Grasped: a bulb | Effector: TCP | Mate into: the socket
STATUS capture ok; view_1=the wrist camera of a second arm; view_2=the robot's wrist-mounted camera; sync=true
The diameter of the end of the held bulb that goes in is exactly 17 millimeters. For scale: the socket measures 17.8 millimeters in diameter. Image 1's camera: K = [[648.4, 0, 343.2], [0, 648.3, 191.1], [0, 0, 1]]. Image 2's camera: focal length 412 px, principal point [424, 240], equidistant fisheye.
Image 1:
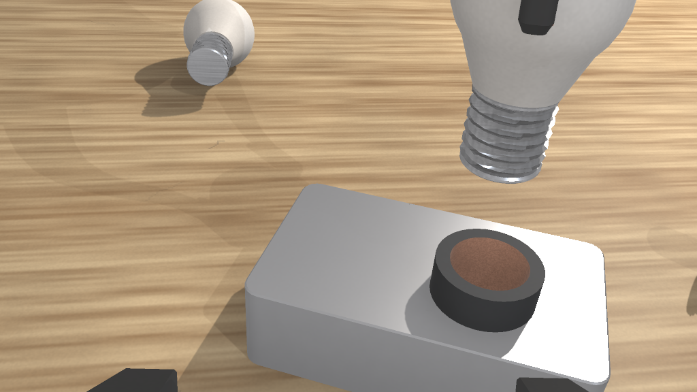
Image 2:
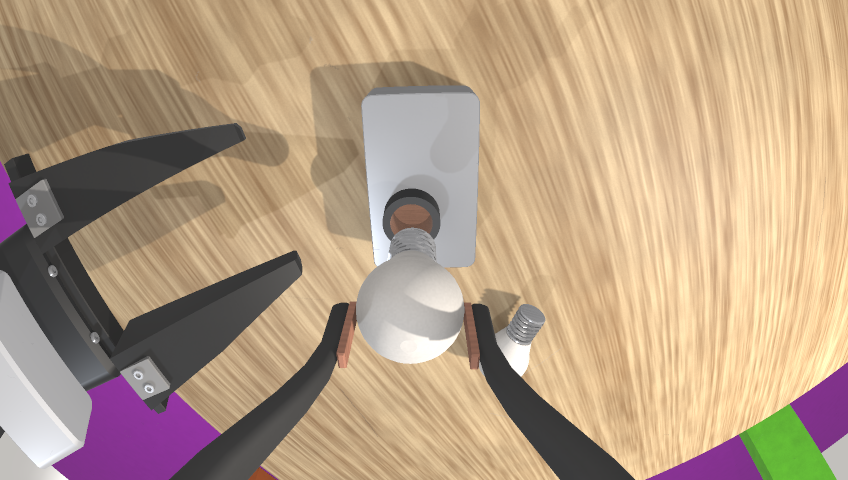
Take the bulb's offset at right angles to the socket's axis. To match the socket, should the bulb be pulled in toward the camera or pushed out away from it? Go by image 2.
Pushed out

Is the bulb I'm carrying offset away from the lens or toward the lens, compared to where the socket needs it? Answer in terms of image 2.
It's offset toward the lens.

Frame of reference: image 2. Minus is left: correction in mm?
-1.0 mm

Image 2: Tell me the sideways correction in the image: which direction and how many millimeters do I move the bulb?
Left, 1.0 mm
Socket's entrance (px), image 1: [489, 262]
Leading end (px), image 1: [499, 162]
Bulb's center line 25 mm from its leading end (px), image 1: [526, 46]
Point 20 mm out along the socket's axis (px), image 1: [508, 189]
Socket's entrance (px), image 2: [411, 223]
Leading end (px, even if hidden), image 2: [412, 247]
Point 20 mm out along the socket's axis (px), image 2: [410, 247]
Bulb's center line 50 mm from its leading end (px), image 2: [408, 342]
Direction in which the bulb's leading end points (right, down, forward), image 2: [0.00, -0.48, 0.88]
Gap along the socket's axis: 25.2 mm
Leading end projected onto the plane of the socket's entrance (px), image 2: [414, 217]
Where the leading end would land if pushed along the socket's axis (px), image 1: [477, 256]
